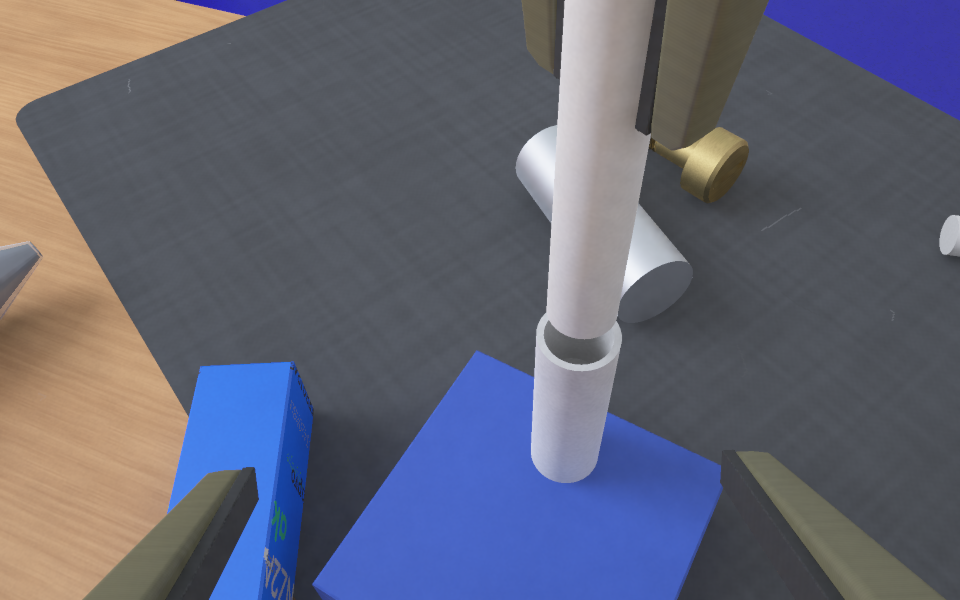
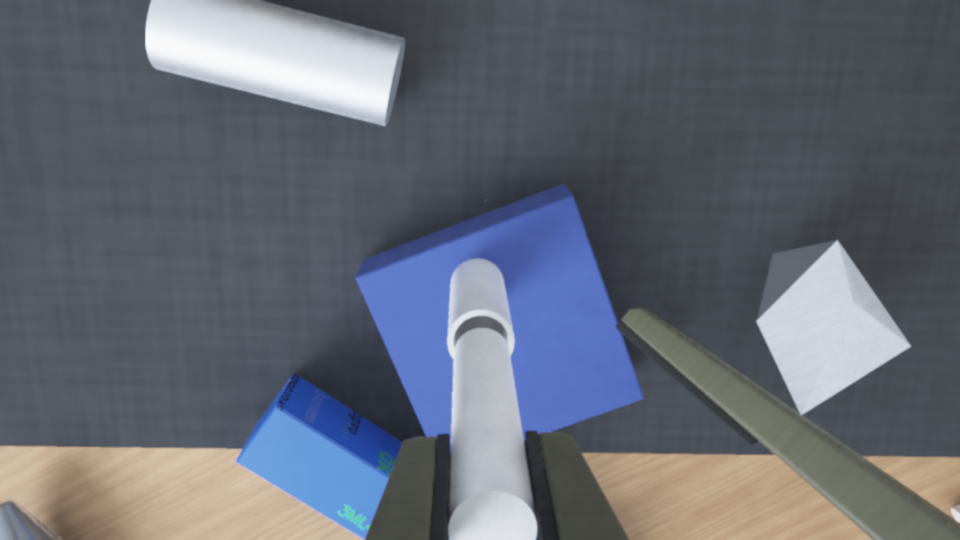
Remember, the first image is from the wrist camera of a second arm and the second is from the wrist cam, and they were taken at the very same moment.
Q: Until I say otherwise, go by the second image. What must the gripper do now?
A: It's lined up and straight, so slide it straight in.
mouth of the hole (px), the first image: [578, 335]
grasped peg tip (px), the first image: [581, 310]
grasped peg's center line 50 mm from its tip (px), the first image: [612, 59]
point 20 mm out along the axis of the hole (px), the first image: [587, 262]
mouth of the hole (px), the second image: [480, 341]
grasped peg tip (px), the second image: [481, 353]
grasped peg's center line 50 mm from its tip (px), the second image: [489, 474]
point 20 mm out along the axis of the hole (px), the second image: [483, 376]
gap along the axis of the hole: 7.5 mm
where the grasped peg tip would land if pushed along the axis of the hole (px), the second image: [480, 341]
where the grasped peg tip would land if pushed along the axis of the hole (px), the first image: [578, 335]
